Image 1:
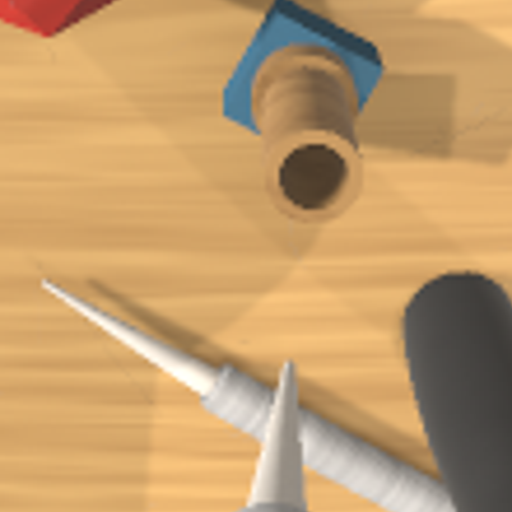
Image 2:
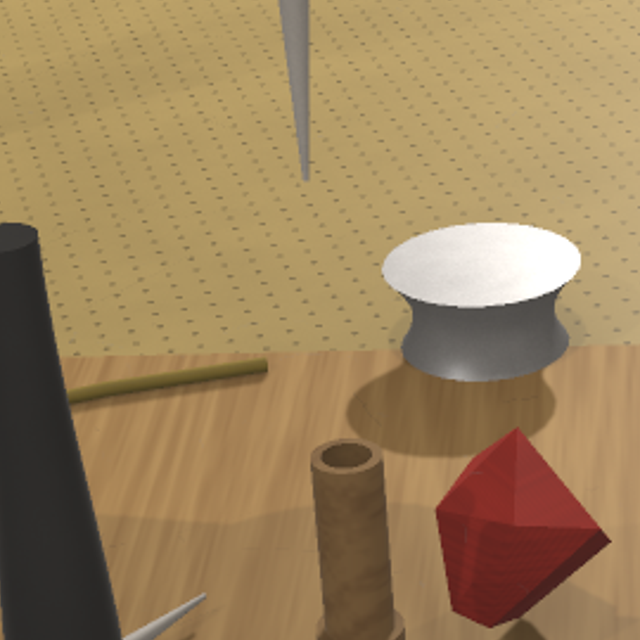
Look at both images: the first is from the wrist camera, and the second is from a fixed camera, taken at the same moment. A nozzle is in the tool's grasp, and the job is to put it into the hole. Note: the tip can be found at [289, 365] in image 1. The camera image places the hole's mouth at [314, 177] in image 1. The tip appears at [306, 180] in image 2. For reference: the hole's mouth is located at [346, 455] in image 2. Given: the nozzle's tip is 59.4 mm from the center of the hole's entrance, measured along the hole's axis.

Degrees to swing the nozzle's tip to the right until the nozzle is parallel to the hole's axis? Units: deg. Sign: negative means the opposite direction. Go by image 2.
1
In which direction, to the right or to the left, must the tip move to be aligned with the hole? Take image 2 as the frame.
Right
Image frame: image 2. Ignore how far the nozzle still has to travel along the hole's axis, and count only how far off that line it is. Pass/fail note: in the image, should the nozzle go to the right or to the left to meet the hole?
To the right
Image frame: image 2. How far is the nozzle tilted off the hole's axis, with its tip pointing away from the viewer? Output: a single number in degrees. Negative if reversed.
-3
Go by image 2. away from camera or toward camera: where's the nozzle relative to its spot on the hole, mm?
away from camera, 5.6 mm
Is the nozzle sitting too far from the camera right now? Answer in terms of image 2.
Yes
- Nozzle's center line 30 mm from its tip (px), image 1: [278, 489]
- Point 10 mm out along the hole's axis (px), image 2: [342, 413]
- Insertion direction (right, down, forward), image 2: [0.08, 0.86, 0.50]
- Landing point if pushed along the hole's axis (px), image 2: [328, 444]
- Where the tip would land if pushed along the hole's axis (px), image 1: [281, 203]
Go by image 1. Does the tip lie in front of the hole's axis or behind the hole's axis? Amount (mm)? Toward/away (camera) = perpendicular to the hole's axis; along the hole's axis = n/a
Behind, 3.9 mm
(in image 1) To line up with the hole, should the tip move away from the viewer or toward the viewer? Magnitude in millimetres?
Toward, 3.9 mm
